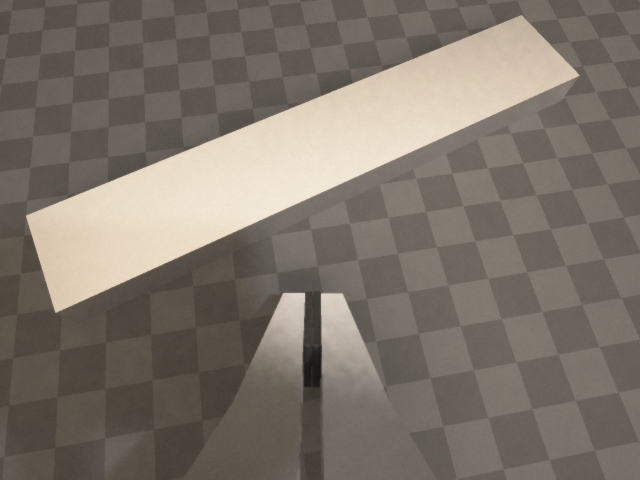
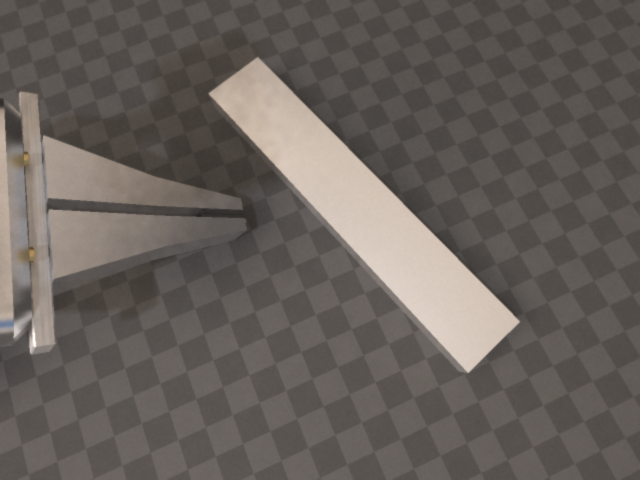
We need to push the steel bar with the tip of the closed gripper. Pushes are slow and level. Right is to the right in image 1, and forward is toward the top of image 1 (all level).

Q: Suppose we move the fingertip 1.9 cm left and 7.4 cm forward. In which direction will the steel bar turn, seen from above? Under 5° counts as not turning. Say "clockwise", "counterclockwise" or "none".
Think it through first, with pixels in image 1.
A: The push goes from [312, 311] to [256, 97].
In image 1, it goes mostly up.
The center of mass is at [326, 151].
The push's line passes left of the center of mass.
Pushing up, left of the center of mass, turns it clockwise.
Answer: clockwise

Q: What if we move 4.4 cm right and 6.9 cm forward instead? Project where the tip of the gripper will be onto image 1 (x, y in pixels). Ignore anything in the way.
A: [444, 111]

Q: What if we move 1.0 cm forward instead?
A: [313, 275]
